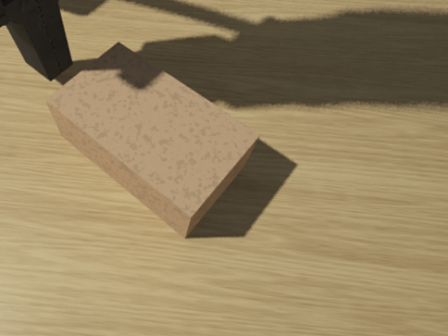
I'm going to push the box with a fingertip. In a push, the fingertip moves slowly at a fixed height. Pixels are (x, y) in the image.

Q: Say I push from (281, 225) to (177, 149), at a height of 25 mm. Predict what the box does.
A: It slides along with almost no turn.
